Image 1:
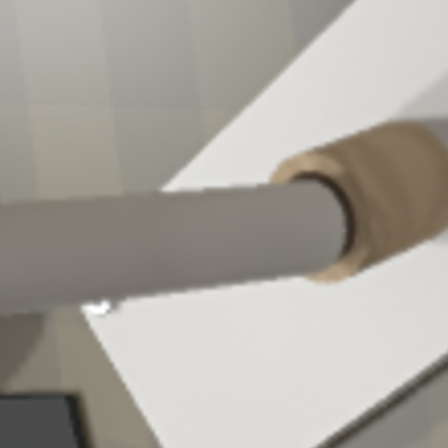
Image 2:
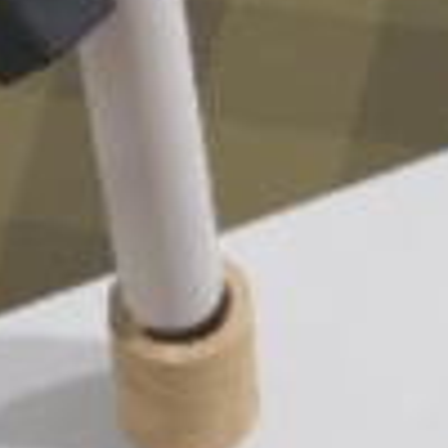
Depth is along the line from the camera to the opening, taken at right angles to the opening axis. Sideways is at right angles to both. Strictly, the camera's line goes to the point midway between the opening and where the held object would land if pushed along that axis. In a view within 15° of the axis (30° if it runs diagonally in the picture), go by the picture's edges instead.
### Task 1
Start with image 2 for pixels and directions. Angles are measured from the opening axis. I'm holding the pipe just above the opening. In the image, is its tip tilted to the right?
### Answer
Yes
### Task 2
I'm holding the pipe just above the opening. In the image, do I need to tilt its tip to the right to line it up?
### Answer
No
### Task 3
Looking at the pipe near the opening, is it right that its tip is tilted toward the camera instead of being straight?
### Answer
No
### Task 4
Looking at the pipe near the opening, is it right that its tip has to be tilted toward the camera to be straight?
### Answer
Yes
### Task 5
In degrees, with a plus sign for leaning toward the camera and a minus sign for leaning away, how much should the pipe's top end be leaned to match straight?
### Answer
-10°
